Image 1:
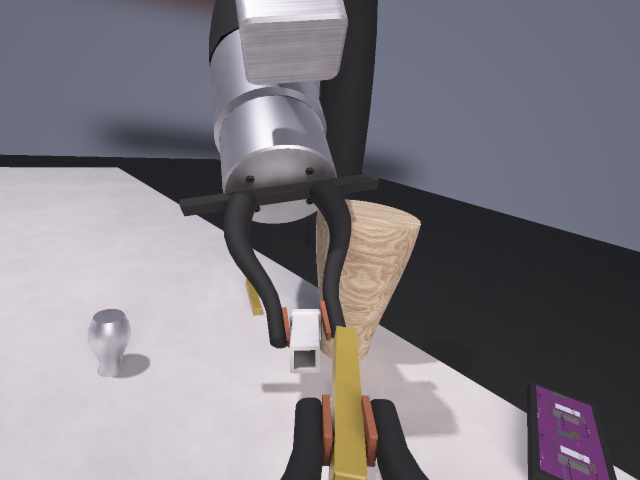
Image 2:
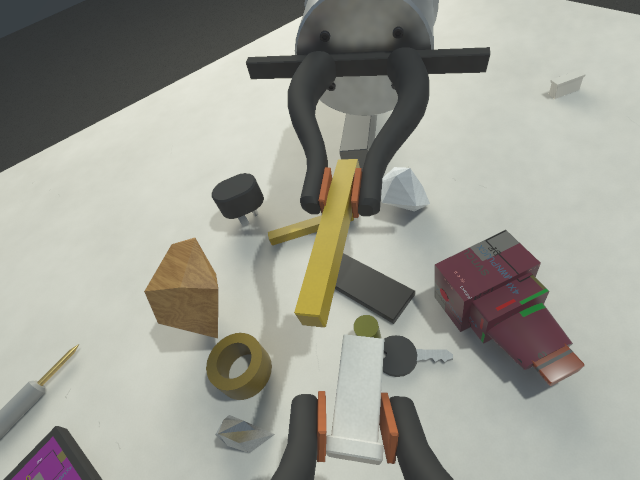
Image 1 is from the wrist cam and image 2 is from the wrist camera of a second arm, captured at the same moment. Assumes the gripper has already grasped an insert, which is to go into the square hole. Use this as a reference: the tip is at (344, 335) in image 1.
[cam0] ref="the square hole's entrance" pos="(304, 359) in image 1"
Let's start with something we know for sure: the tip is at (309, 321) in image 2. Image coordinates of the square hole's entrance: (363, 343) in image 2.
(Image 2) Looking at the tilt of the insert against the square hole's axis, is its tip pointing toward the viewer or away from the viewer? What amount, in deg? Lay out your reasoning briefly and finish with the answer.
Tip at (309, 321)
50 mm back along its center line: (341, 200)
If it were straight, that would be at (331, 195)
The difference has a component of 2.8 px away from the viewer
At about 1.69 px/mm, that's 2.8 / 1.69 = 1.7 mm
Its rear end leans asin(1.7 / 50) = 2° that way, so its tip points toward the viewer
Answer: Toward, 2°

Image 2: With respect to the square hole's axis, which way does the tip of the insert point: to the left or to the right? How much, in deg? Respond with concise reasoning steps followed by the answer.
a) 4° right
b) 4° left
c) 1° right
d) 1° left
Tip at (309, 321)
50 mm back along its center line: (341, 200)
If it were straight, that would be at (331, 195)
The difference has a component of 9.8 px to the right
At about 2.65 px/mm, that's 9.8 / 2.65 = 3.7 mm
Its rear end leans asin(3.7 / 50) = 4° that way, so its tip points to the left
Answer: b

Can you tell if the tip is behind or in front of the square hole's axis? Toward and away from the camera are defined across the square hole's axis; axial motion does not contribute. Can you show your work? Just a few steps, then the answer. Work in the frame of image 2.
Image 2: tip at (309, 321), square hole at (363, 343)
Image 1: tip at (344, 335), square hole at (304, 359)
Let g be the gap along the axis, d the offset away from image 2's camera, and s the offset to the right in image 2
s ≈ -17.5 mm
In image 2 it looks 4.5 mm out along the axis: 0.95 g - 0.32 d - 0.02 s = 4.5
In image 1 it looks -9.9 mm out along the axis: 0.54 g + 0.84 d + 0.12 s = -9.9
Solving: g = 1.0 mm, d = -9.9 mm
Answer: In front

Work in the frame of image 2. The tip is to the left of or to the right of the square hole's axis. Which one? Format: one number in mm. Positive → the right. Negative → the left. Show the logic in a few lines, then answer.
Tip at (309, 321), square hole at (363, 343)
Gap along the axis ≈ 0.9 mm
Pushed straight in, it lands at (309, 324)
Its miss has a component of 56.1 px to the left
Scale that way ≈ 3.2 px/mm
Offset = 56.1 / 3.2 = 17.5 mm
Answer: -17.5

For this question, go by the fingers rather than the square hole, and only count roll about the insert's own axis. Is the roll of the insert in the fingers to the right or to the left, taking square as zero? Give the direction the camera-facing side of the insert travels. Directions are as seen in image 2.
Left
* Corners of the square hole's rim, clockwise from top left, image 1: (293, 350), (315, 350), (315, 369), (294, 369)
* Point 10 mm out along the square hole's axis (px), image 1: (304, 374)
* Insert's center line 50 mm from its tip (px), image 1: (346, 429)
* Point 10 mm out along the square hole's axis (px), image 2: (366, 314)
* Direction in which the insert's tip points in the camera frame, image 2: [-0.22, 0.80, -0.56]
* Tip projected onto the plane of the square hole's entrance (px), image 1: (344, 334)

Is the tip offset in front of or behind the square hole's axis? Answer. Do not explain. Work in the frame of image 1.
In front
